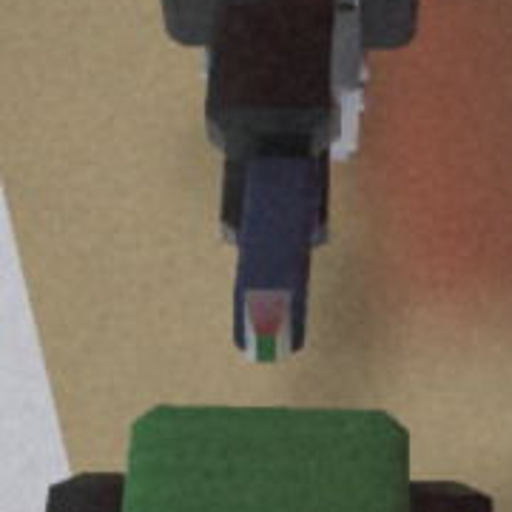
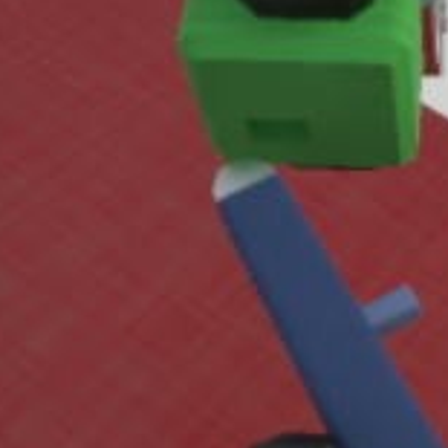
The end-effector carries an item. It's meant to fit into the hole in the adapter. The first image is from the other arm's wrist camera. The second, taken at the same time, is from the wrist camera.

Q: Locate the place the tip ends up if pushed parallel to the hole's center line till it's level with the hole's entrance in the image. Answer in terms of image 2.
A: (243, 111)
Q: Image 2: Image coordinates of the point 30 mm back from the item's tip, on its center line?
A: (353, 385)
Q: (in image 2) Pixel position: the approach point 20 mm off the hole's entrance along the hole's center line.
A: (258, 281)
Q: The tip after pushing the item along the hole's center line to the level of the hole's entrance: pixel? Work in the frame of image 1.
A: (262, 423)
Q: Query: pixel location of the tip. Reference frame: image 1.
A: (266, 348)
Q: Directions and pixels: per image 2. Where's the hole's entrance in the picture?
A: (279, 131)
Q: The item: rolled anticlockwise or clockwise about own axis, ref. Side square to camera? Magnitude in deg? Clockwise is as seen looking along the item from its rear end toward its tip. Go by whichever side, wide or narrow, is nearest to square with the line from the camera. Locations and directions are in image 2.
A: clockwise, 6°
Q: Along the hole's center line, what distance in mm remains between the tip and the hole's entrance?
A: 7.8 mm
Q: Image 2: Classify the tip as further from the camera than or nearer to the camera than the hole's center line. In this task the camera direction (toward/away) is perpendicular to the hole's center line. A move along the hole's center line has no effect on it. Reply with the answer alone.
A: nearer
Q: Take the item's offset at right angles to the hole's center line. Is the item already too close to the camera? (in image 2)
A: Yes
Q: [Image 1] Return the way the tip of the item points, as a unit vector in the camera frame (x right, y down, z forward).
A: [-0.03, 0.48, -0.88]
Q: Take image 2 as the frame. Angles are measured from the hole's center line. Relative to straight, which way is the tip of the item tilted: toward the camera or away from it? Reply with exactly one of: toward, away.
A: away
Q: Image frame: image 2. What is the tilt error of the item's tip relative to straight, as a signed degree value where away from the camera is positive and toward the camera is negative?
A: +8°
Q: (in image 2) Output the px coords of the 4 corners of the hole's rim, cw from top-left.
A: (245, 118), (307, 120), (312, 143), (252, 141)
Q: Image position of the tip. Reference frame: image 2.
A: (233, 167)
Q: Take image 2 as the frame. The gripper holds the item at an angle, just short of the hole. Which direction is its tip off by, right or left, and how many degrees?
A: Left, 30 degrees
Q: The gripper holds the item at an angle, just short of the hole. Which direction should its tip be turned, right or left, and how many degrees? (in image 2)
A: Right, 30 degrees
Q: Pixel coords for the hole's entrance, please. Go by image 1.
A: (305, 438)
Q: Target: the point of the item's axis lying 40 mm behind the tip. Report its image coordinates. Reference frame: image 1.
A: (283, 176)
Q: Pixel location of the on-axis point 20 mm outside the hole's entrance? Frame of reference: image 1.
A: (310, 259)
